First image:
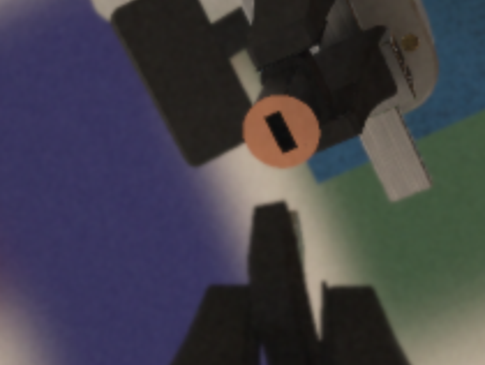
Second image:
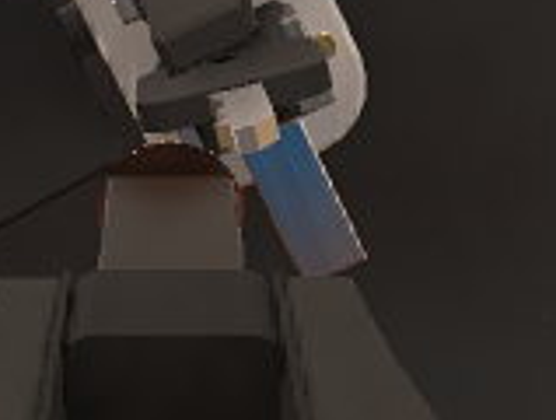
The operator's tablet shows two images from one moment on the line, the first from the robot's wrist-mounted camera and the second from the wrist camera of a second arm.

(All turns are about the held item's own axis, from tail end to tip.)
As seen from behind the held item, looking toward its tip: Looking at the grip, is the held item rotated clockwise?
no
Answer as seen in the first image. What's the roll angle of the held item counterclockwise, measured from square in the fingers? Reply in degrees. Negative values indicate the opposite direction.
+13
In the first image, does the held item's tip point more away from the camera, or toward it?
away
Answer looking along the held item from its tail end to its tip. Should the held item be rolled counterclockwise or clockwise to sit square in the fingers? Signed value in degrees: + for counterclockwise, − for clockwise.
-13
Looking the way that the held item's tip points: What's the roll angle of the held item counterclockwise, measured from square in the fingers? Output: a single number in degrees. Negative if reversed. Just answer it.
+13
